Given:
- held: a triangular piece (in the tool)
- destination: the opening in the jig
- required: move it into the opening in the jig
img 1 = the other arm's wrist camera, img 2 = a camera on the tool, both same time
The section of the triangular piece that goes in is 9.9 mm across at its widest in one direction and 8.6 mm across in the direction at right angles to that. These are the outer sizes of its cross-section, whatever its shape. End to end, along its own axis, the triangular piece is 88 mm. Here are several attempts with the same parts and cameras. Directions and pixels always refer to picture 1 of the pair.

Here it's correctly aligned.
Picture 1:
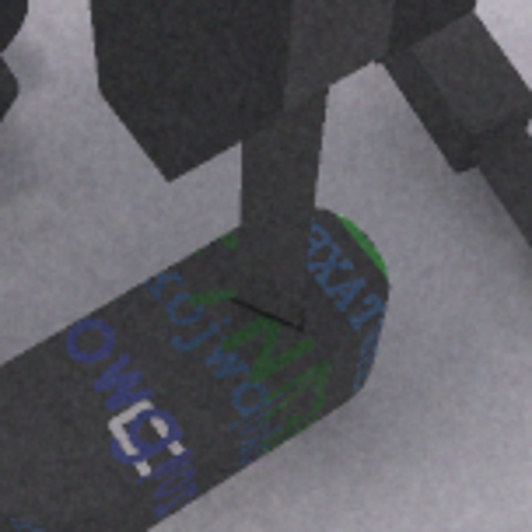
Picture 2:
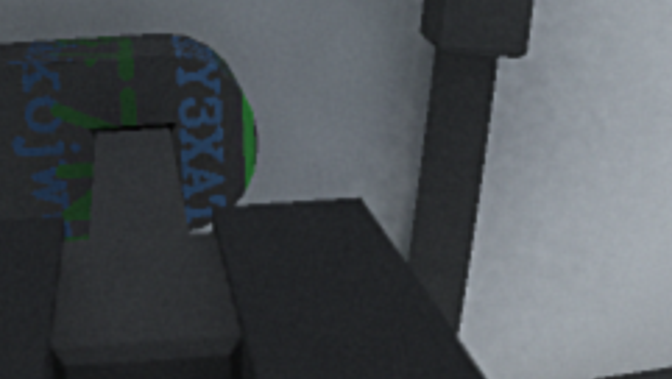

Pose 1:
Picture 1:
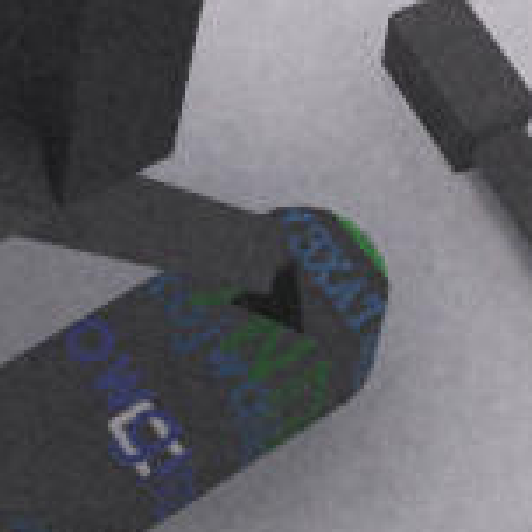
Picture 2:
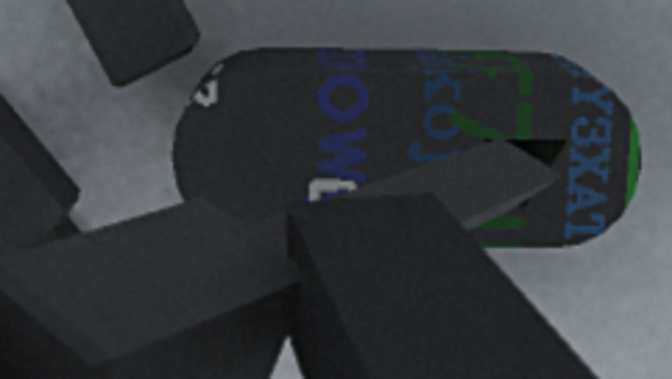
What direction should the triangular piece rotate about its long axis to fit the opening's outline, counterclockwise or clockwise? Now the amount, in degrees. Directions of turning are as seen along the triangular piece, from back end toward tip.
Counterclockwise, 22°
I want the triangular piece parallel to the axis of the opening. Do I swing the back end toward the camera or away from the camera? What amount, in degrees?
Away, 23°
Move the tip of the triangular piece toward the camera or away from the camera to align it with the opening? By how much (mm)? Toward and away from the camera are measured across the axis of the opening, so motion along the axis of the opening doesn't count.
Away, 0.2 mm
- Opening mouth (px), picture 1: [276, 297]
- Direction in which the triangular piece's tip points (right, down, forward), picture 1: [0.45, 0.14, 0.88]

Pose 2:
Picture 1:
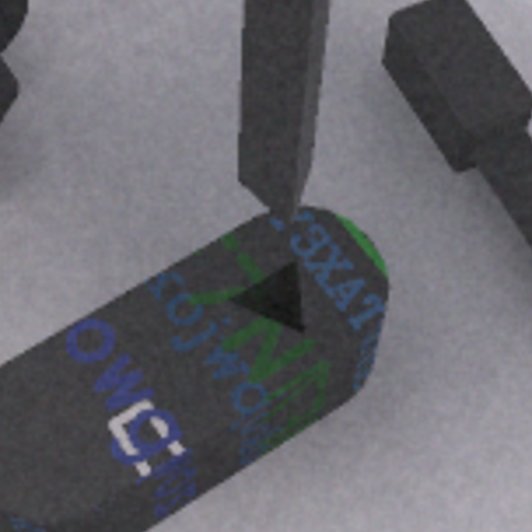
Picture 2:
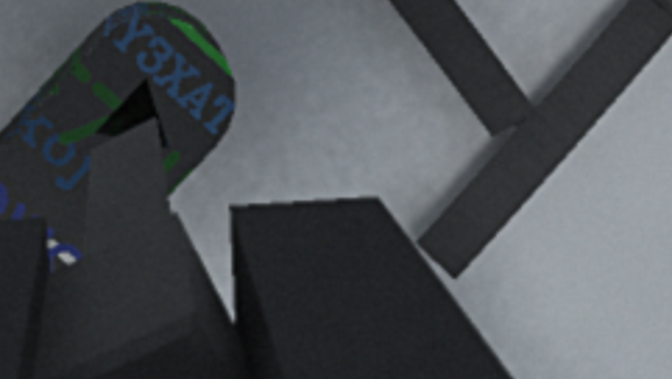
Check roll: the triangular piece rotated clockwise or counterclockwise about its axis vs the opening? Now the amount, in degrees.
Clockwise, 21°
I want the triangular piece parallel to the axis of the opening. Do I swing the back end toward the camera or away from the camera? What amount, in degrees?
0°
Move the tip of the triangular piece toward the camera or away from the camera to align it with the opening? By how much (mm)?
Toward, 1.4 mm
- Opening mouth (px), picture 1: [276, 297]
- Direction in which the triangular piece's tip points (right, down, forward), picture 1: [-0.02, 0.48, 0.88]
